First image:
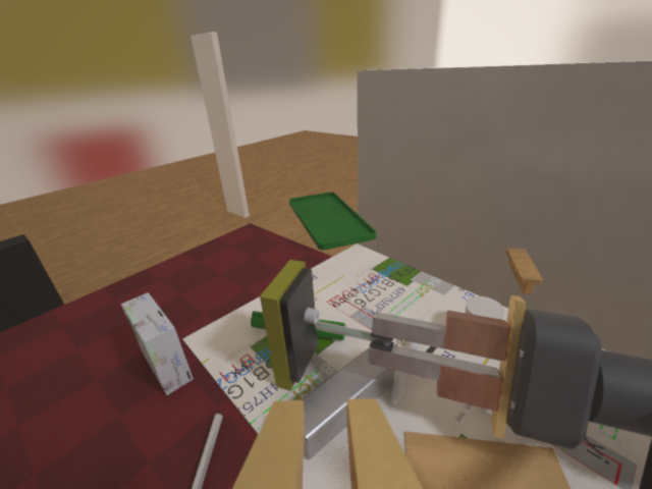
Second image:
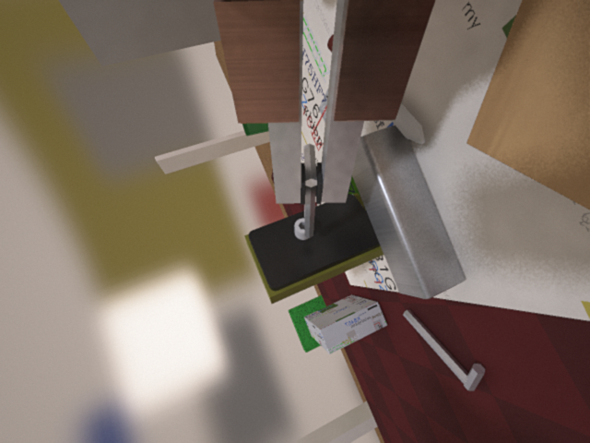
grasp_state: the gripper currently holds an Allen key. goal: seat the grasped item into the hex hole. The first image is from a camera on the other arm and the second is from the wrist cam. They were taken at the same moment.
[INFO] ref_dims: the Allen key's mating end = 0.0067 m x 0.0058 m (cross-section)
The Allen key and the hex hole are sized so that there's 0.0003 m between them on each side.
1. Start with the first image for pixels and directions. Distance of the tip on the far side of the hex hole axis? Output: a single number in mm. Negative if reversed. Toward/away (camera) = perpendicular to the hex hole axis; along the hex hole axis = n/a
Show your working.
The first image: tip at (316, 324), hex hole at (317, 317)
The second image: tip at (308, 234), hex hole at (303, 225)
Let g be the gap along the axis, d the offset away from the first image's camera, and s the offset downward in the first image
s ≈ 6.3 mm
In the first image it looks 0.6 mm out along the axis: 0.95 g + 0.3 d = 0.6
In the second image it looks -5.6 mm out along the axis: 0.55 g + 0.8 d - 0.25 s = -5.6
Solving: g = 2.8 mm, d = -7.0 mm
Final answer: -7.0

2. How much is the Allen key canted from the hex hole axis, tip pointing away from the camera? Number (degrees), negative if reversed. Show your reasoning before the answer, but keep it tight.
If it were straight, the Allen key would be seen about 72° from end-on
It's seen about 69° from end-on
Its tail end leans 72 - 69 = 3° toward the camera, so its tip points away from the camera
Final answer: 3

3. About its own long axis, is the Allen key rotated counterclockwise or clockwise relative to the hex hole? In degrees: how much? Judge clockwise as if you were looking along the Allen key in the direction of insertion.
Unclear from this view: somewhere between 49 deg clockwise and 19 deg clockwise. A closer look or another angle would help.
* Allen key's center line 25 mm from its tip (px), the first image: (345, 331)
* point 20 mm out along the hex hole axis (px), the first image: (339, 321)
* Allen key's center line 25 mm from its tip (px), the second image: (309, 214)
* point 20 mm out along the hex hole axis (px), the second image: (304, 208)
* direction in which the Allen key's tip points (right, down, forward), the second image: [0.04, 0.51, 0.86]
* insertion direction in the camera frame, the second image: [0.02, 0.56, 0.83]
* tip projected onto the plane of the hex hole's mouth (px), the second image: (308, 236)
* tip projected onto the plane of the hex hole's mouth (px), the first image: (312, 324)

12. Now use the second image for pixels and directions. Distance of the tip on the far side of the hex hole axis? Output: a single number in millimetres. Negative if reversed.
-8.6

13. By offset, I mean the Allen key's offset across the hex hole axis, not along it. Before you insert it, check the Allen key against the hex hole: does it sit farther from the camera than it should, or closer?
Closer

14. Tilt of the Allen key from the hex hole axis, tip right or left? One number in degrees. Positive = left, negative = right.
-1
